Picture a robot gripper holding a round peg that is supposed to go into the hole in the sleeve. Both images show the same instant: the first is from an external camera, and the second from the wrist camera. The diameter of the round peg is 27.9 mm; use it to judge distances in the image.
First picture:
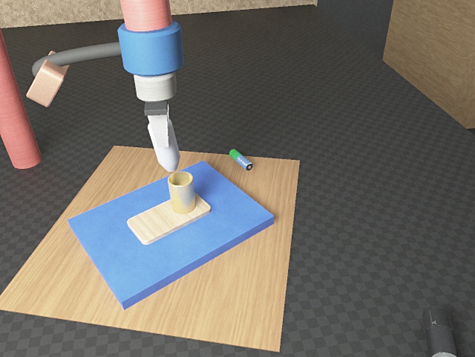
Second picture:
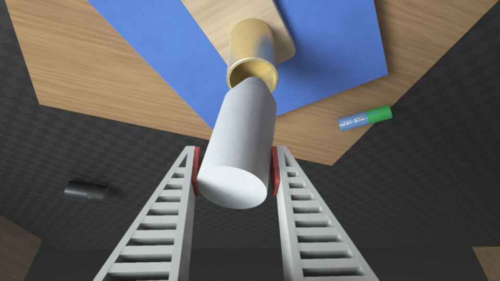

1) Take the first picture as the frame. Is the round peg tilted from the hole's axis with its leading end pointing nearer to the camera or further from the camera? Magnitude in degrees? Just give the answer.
8° further
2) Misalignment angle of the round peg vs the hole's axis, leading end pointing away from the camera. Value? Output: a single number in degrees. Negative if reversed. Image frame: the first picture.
8
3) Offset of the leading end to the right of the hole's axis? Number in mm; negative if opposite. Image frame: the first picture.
-9
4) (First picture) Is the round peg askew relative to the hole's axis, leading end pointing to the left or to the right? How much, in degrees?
5° right
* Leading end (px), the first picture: (171, 167)
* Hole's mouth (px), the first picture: (180, 178)
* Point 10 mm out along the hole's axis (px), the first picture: (179, 172)
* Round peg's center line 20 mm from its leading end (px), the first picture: (168, 156)
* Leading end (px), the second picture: (254, 88)
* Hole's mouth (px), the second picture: (252, 80)
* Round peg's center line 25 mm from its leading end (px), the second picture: (247, 117)
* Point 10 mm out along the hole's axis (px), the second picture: (252, 91)
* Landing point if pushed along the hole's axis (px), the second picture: (253, 68)
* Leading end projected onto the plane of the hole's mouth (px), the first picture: (173, 179)
